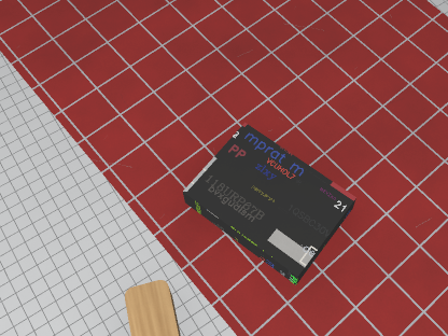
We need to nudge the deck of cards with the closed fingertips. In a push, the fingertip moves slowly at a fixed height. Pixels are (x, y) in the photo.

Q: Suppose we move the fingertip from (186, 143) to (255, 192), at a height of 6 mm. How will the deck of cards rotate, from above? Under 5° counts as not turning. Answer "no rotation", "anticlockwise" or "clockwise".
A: no rotation

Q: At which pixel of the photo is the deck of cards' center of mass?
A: (269, 200)
